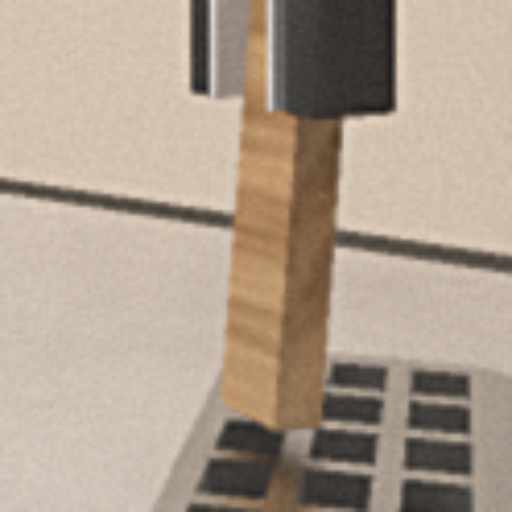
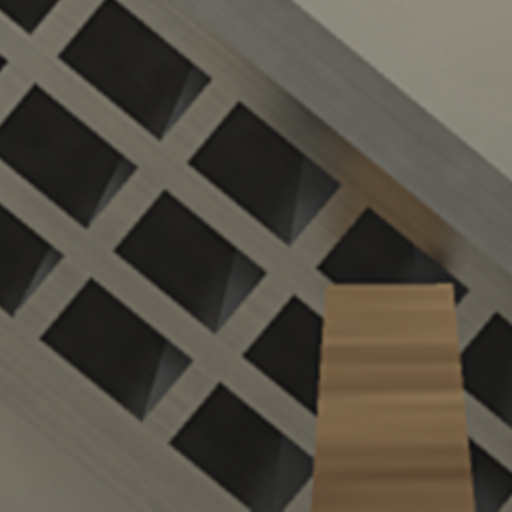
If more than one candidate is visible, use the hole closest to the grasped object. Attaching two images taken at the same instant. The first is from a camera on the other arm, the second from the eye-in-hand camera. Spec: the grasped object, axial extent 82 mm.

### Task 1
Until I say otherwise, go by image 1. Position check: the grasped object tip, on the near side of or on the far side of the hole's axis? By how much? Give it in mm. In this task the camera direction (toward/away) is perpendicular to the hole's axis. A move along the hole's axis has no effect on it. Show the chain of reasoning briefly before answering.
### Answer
Image 1: tip at [269, 418], hole at [252, 436]
Image 2: tip at [389, 315], hole at [392, 279]
Let g be the gap along the axis, d the offset away from image 1's camera, and s the offset to the right in image 1
s ≈ 2.9 mm
In image 1 it looks 3.2 mm out along the axis: 0.95 g + 0.3 d = 3.2
In image 2 it looks -0.5 mm across the axis (right is positive): 0.83 d - 0.56 s = -0.5
Solving: g = 2.9 mm, d = 1.4 mm
Answer: 1.4 mm to the far side
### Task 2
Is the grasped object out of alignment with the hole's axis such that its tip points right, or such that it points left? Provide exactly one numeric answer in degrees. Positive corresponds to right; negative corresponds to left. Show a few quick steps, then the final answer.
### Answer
Tip at [269, 418]
50 mm back along its center line: [290, 133]
If it were straight, that would be at [276, 133]
The difference has a component of 14.5 px right
At about 5.85 px/mm, that's 14.5 / 5.85 = 2.5 mm
Its tail end leans asin(2.5 / 50) = 3° that way, so its tip points left
Answer: -3
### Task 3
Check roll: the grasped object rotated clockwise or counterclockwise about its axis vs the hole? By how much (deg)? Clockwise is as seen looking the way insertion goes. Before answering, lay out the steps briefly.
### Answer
Across its tip, its midline runs from [250, 419] to [288, 417]
Matched to the hole, that would run from [246, 415] to [293, 421]
So it's rolled about 40° counterclockwise
Answer: 40° counterclockwise
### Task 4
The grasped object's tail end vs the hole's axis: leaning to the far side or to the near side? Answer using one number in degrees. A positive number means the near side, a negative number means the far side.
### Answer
-3
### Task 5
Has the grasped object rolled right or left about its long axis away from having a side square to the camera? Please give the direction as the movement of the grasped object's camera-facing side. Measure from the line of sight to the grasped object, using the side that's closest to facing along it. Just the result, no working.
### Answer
Right
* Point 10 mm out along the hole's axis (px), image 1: [253, 379]
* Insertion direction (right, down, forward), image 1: [-0.02, 1.00, 0.03]
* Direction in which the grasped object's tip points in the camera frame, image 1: [-0.07, 1.00, 0.00]
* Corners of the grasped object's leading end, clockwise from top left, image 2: [332, 287], [446, 286], [445, 343], [332, 344]
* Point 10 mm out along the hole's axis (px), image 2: [392, 323]
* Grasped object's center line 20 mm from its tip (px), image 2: [391, 430]
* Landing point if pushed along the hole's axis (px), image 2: [389, 302]
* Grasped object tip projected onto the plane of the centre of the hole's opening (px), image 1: [269, 435]
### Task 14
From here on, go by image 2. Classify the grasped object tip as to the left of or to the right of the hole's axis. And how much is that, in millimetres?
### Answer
0.5 mm left
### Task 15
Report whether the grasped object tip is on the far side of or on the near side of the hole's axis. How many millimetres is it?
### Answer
3.2 mm to the far side
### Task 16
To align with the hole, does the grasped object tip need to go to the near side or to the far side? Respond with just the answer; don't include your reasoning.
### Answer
Near side
